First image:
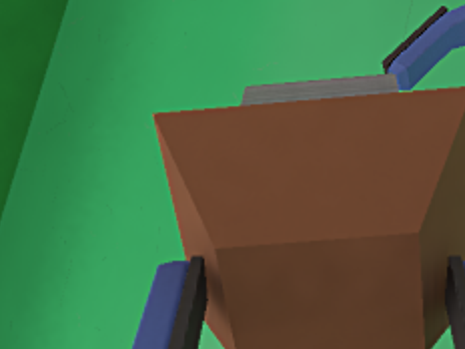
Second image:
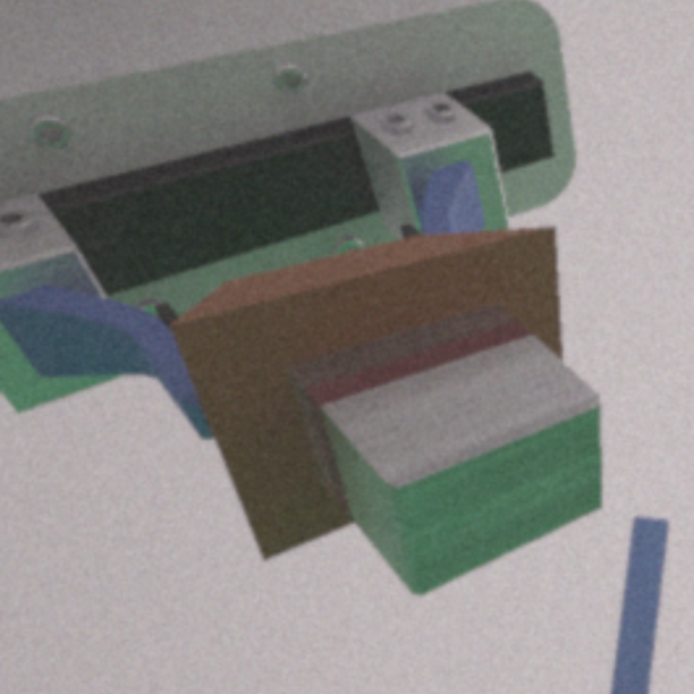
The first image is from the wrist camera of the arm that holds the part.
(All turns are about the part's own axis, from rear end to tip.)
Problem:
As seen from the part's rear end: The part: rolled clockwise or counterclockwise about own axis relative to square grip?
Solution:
counterclockwise
